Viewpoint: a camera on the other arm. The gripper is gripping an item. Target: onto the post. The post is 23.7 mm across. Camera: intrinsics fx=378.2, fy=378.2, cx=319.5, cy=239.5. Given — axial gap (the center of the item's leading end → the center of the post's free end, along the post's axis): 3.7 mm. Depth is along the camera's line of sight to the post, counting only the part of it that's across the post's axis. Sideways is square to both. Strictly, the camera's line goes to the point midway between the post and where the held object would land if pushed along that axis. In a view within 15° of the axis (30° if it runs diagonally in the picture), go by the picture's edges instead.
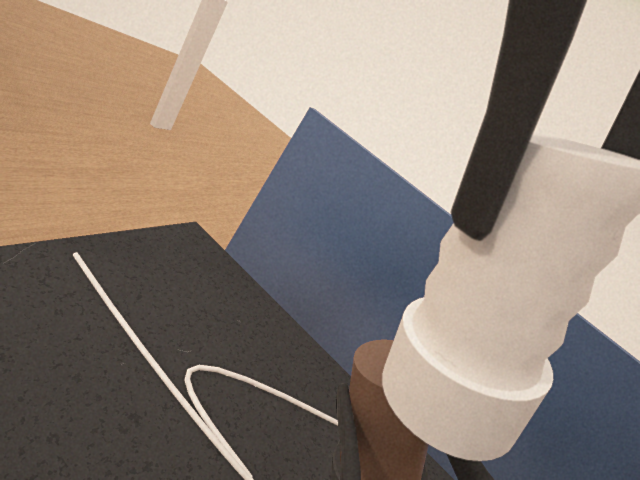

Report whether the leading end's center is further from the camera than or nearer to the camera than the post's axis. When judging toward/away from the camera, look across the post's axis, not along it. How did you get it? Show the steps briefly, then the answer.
Leading end at (446, 396), post at (398, 363)
Gap along the axis ≈ 3.7 mm
Pushed straight on, it lands at (443, 410)
Its miss has a component of 31.2 px nearer to the camera
Scale that way ≈ 2.42 px/mm
Offset = 31.2 / 2.42 = 12.9 mm
So: Nearer
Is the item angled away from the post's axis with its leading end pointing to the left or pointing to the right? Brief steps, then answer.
Leading end at (446, 396)
50 mm back along its center line: (549, 185)
If it were straight, that would be at (499, 171)
The difference has a component of 47.5 px to the right
At about 6.33 px/mm, that's 47.5 / 6.33 = 7.5 mm
Its rear end leans asin(7.5 / 50) = 9° that way, so its leading end points to the left
So: Left
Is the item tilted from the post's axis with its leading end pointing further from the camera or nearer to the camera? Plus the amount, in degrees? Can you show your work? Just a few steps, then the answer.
If it were straight, the item would be seen about 55° from end-on
It's seen about 49° from end-on
Its rear end leans 55 - 49 = 6° nearer to the camera, so its leading end points further from the camera
So: 6° further
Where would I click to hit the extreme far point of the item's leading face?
(452, 356)
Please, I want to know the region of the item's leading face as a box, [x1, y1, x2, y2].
[381, 349, 516, 461]
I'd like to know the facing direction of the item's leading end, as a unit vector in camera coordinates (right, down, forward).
[-0.19, 0.88, 0.44]
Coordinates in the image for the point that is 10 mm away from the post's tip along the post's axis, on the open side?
(404, 330)
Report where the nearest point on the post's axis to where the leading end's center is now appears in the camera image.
(400, 351)
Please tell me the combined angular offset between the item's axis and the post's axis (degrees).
11
